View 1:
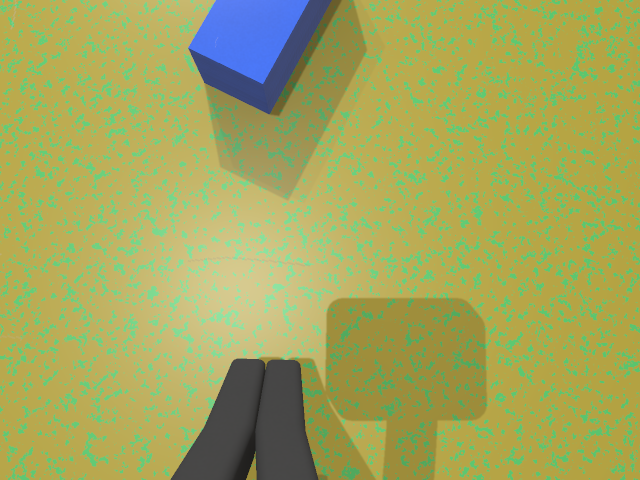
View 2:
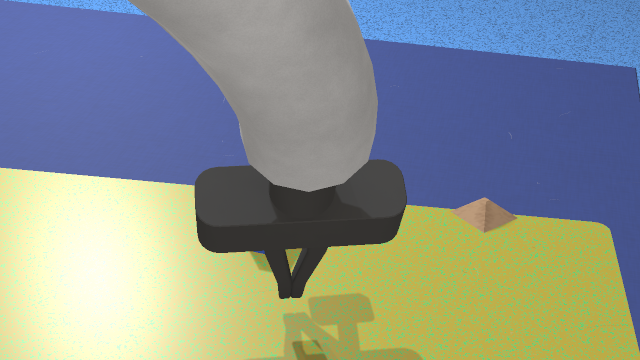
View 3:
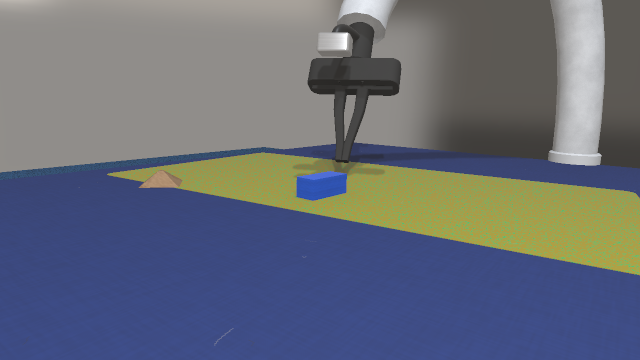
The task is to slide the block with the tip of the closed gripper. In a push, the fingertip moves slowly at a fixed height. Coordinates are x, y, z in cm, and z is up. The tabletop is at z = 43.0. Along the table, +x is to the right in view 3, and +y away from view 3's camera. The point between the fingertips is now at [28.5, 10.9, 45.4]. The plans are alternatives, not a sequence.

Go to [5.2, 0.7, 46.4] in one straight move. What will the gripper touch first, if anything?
Nothing

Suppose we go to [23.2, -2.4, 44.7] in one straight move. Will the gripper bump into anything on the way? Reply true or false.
true

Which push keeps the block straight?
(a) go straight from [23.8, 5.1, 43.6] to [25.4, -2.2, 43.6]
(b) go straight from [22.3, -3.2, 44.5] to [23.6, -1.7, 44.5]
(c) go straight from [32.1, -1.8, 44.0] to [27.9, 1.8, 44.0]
(b)

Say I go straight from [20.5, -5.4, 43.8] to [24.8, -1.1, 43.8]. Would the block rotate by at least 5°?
No.

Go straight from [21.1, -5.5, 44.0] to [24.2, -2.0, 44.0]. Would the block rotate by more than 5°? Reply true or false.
false

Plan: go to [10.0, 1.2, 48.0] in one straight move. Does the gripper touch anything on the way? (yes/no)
no
